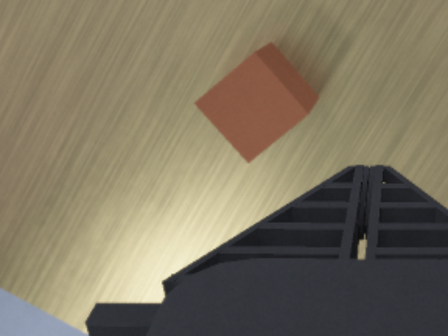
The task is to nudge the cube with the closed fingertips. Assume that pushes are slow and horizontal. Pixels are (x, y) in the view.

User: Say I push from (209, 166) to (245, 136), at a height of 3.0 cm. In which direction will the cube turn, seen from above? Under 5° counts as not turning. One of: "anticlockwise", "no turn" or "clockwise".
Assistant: anticlockwise
